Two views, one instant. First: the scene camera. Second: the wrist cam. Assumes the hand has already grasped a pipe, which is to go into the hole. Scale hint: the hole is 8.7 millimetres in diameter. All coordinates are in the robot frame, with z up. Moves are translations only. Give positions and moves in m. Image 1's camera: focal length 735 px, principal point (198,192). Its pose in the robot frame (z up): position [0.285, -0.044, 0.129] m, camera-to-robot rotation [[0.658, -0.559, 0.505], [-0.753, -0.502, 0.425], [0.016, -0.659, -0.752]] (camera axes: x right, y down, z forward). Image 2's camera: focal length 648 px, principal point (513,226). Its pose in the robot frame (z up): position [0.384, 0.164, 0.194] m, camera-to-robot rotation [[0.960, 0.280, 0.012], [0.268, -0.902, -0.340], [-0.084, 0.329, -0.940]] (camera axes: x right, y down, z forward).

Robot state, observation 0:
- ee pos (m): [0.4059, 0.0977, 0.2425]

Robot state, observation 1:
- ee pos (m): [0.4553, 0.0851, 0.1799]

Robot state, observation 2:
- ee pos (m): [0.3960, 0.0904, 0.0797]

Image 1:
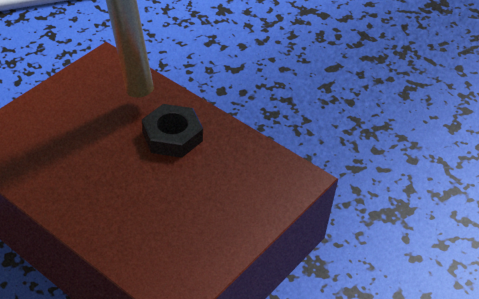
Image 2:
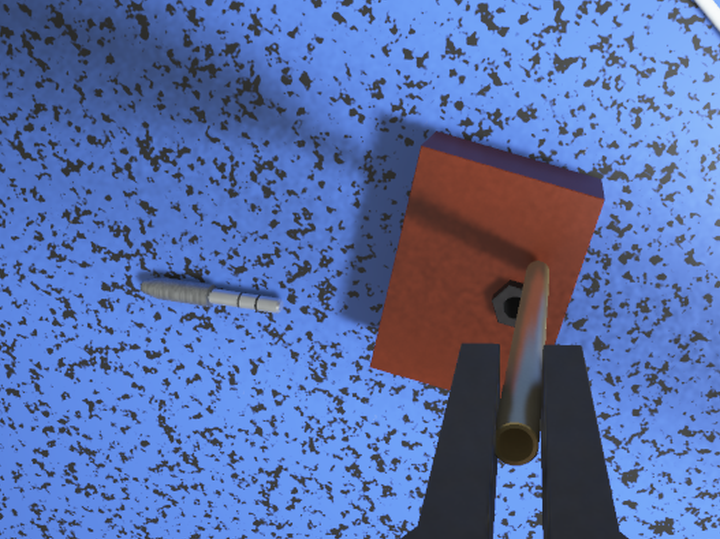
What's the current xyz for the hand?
[0.3960, 0.0904, 0.0797]
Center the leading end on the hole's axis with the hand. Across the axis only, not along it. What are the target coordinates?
[0.3923, 0.0743, 0.0797]
